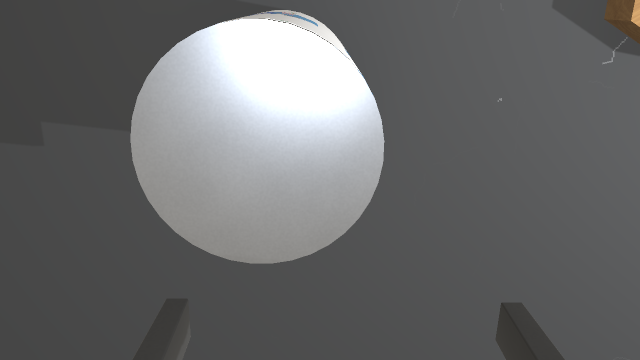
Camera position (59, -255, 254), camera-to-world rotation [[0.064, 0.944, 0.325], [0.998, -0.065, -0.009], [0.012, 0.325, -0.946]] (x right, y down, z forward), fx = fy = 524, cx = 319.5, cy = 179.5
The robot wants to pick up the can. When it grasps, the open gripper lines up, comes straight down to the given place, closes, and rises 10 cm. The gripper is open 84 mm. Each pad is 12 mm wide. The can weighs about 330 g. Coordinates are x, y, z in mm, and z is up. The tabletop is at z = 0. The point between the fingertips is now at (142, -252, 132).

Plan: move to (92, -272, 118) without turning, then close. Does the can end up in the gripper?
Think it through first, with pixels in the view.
Open fingertips: (96, 133) and (411, 139)
Their height above the table: 118 mm
Way in: clear.
The fingers overlap it by 4 mm from their tips.
Width at the pads: 65 mm
Once gripped, the pads press on it head-on.
Weight: about 330 g
Center of mass: (274, 106), 3 mm horizontally from the middle of where it's gripped
The pads can hold that.
Answer: Yes
